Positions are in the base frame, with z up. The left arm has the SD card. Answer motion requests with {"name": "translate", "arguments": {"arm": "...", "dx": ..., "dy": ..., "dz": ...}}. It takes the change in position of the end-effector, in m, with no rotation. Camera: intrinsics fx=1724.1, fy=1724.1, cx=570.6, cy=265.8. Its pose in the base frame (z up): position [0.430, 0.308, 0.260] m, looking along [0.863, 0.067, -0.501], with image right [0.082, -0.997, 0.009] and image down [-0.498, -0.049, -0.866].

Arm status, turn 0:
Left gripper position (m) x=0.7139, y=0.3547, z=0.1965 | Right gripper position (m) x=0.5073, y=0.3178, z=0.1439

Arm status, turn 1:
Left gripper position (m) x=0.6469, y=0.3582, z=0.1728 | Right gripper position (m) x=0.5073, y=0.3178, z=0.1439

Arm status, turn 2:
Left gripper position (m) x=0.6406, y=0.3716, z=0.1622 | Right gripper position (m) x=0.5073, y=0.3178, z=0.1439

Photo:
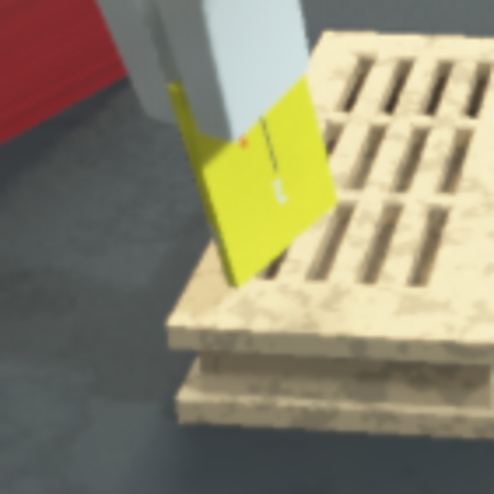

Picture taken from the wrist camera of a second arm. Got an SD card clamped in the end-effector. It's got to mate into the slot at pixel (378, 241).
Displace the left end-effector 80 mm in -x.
{"name": "translate", "arguments": {"arm": "left", "dx": -0.0800, "dy": 0.0000, "dz": 0.0000}}
